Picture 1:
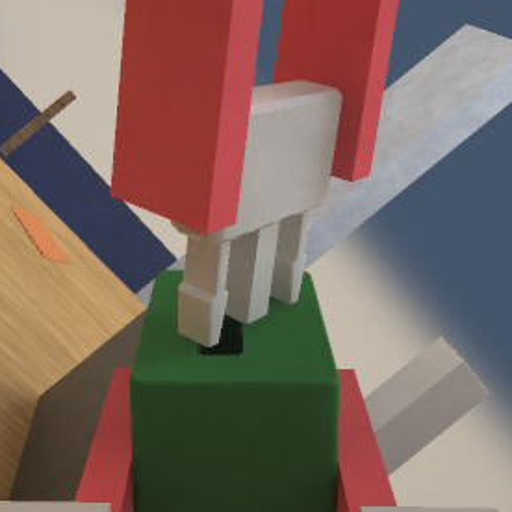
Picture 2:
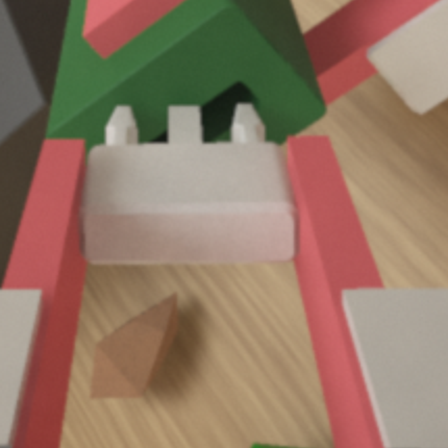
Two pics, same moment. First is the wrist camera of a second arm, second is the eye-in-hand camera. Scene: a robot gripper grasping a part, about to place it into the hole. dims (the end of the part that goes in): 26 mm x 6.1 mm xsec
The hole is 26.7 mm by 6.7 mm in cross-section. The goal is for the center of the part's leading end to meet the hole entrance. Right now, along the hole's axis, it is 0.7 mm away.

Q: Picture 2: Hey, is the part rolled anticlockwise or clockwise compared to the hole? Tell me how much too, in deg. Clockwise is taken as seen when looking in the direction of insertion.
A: Clockwise, 37°
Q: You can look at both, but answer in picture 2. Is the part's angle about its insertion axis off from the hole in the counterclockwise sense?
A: No.
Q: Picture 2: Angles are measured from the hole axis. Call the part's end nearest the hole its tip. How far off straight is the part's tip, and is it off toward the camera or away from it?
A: 8°, away from the camera
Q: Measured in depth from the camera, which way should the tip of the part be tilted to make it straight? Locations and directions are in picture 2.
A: Toward the camera
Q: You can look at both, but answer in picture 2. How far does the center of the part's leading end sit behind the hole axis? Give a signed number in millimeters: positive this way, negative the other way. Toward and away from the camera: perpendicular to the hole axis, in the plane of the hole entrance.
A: -3.1
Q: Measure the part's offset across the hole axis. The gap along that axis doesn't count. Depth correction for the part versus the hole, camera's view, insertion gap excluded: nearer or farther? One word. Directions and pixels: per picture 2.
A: farther
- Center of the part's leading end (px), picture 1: (240, 314)
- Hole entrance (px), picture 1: (220, 316)
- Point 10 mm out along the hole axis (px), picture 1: (219, 254)
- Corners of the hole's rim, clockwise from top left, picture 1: (201, 285), (241, 285), (243, 355), (194, 355)
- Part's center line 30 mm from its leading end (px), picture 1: (264, 126)
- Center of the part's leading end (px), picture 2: (184, 121)
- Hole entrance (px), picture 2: (191, 134)
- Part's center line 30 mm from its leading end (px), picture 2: (187, 216)
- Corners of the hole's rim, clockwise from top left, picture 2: (120, 161), (240, 78), (264, 105), (145, 186)
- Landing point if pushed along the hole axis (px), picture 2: (184, 118)
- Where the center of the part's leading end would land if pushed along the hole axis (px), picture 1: (240, 319)
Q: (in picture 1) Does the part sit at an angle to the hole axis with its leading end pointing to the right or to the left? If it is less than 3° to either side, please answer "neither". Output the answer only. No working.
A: Left
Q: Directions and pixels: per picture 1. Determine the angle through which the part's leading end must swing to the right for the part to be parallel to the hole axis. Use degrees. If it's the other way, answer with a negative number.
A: 7
